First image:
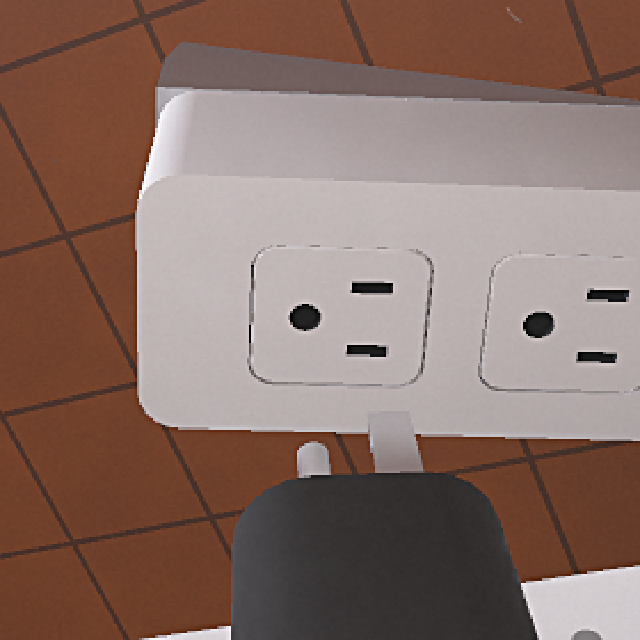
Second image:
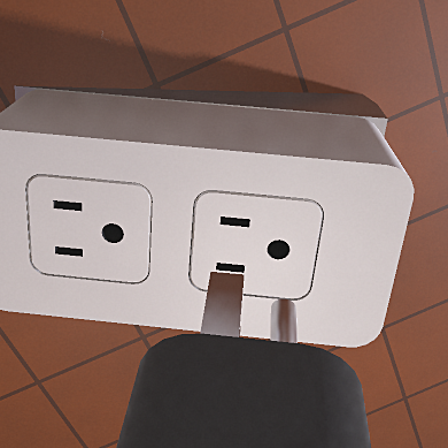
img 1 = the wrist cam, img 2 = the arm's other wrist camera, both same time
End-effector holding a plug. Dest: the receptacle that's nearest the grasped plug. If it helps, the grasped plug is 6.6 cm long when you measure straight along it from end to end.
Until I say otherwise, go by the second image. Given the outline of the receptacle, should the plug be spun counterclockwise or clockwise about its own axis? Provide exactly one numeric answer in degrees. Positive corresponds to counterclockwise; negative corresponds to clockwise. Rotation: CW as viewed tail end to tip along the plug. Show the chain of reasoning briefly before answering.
Across its tip, its midline runs from (210, 299) to (295, 307)
Matched to the receptacle, that would run from (210, 298) to (295, 309)
So it's rolled about 2° counterclockwise
So: -2

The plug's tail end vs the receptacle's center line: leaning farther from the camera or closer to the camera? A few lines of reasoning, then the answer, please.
Tip at (252, 303)
30 mm back along its center line: (244, 442)
If it were straight, that would be at (254, 429)
The difference has a component of 13.9 px farther from the camera
At about 5.14 px/mm, that's 13.9 / 5.14 = 2.7 mm
Its tail end leans asin(2.7 / 30) = 5° that way, so its tip points closer to the camera
So: Farther

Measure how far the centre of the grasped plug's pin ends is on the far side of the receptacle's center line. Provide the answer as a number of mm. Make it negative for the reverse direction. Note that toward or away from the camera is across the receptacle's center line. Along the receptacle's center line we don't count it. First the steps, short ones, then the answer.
The second image: tip at (252, 303), receptacle at (254, 247)
The first image: tip at (351, 452), receptacle at (339, 318)
Let g be the gap along the axis, d the offset away from the second image's camera, and s the offset to the right in the second image
s ≈ -0.5 mm
In the second image it looks 10.7 mm out along the axis: 0.51 g + 0.86 d = 10.7
In the first image it looks 19.6 mm out along the axis: 0.56 g - 0.83 d = 19.6
Solving: g = 28.4 mm, d = -4.4 mm
So: -4.4

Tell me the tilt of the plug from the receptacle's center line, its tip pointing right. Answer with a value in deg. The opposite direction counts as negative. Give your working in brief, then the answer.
Tip at (252, 303)
30 mm back along its center line: (244, 442)
If it were straight, that would be at (254, 429)
The difference has a component of 10.4 px left
At about 6.93 px/mm, that's 10.4 / 6.93 = 1.5 mm
Its tail end leans asin(1.5 / 30) = 3° that way, so its tip points right
So: 3
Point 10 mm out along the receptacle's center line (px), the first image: (342, 354)
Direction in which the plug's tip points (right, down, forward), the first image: [-0.07, -0.30, 0.95]
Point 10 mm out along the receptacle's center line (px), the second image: (254, 270)
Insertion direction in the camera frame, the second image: [0.08, -0.39, 0.92]
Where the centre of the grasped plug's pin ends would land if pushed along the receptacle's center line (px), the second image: (251, 231)
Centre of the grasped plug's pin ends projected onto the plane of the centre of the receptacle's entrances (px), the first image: (343, 339)
